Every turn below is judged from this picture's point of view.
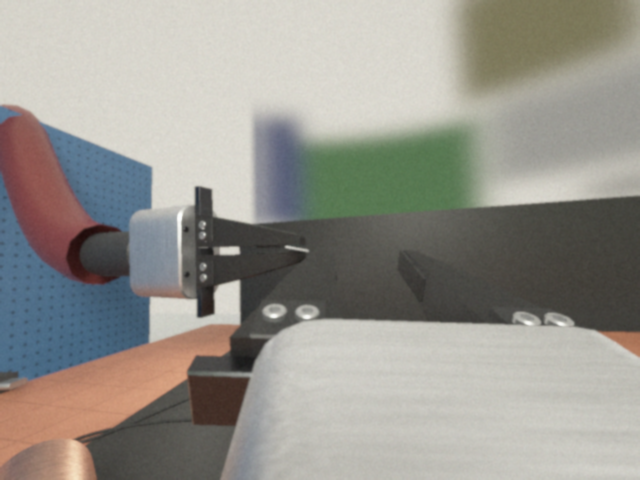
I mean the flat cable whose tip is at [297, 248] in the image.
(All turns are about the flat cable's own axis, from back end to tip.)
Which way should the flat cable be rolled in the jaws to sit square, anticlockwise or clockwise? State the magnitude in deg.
12.1° anticlockwise
